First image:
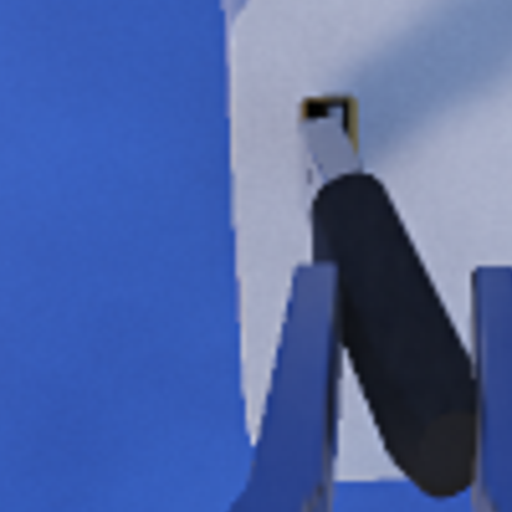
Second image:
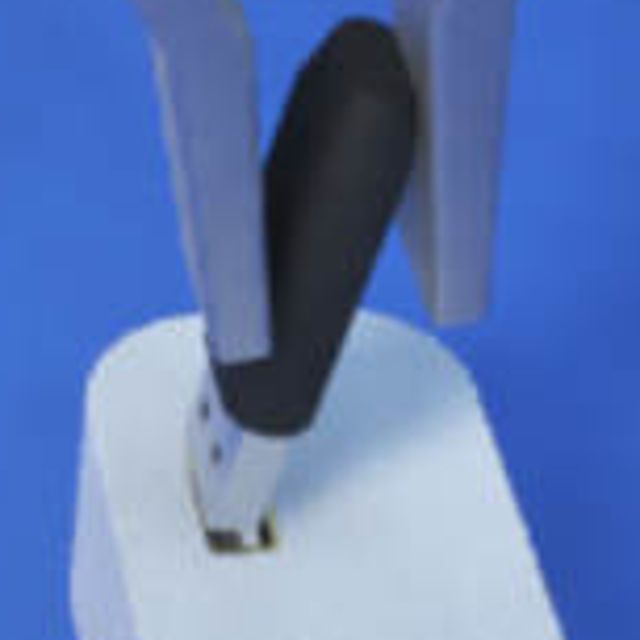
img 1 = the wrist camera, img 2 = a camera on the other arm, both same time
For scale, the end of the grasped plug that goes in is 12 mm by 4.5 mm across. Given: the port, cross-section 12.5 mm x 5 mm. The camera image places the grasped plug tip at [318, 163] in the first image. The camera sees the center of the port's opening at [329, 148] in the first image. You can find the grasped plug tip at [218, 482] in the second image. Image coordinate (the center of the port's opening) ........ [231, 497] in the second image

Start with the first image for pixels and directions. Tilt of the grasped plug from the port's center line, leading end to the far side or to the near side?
Near side
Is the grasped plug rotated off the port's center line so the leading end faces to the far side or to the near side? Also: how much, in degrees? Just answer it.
Near side, 3°
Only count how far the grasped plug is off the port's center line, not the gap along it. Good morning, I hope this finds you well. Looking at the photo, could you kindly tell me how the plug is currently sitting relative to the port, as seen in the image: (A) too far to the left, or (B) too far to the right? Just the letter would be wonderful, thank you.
A
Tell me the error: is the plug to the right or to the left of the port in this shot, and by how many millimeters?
To the left, 1.4 millimeters
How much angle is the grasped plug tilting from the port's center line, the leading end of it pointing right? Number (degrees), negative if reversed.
-10
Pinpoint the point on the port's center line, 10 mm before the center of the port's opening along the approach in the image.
[337, 201]
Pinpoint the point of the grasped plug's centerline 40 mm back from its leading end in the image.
[431, 413]
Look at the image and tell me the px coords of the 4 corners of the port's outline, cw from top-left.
[305, 102], [351, 99], [351, 193], [307, 196]
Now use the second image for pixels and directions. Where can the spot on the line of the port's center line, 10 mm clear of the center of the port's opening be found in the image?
[242, 410]
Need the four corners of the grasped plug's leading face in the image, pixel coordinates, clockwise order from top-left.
[180, 431], [231, 434], [257, 534], [205, 531]
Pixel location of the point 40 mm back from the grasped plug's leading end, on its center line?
[356, 114]
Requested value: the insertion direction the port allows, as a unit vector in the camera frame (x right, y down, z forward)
[-0.01, 0.71, 0.70]
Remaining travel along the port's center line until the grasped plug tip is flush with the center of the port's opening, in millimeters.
2.2 mm
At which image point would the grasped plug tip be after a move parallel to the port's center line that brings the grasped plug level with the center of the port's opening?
[216, 500]
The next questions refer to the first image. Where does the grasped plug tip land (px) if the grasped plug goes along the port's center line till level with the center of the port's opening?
[316, 151]
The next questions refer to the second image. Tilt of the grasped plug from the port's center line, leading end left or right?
Left
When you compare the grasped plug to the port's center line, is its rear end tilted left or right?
Right
